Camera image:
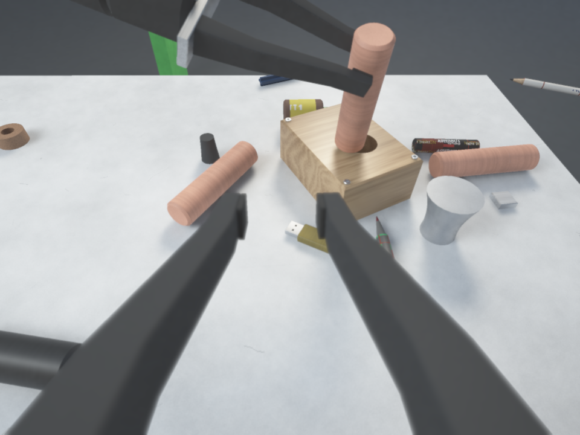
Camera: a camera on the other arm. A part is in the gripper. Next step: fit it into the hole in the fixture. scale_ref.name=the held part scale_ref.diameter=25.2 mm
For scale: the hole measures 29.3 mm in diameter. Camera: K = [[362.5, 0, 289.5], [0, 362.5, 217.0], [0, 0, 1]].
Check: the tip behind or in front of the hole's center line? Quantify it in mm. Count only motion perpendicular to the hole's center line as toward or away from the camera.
7.5 mm in front
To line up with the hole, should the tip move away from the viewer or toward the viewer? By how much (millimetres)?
7.5 mm away
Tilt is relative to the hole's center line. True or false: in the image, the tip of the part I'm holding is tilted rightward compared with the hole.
False
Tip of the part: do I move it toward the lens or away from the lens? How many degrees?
Toward the lens, 15°
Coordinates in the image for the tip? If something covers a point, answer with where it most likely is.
(349, 142)
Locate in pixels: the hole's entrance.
(360, 142)
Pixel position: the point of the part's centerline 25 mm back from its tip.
(354, 121)
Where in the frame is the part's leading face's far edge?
(351, 133)
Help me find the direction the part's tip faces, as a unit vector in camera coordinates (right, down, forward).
[-0.01, 0.46, 0.89]
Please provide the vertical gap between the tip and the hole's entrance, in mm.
3.9
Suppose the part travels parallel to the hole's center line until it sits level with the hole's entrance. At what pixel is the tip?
(348, 146)
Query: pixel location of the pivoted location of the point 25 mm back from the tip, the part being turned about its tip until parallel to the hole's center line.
(353, 116)
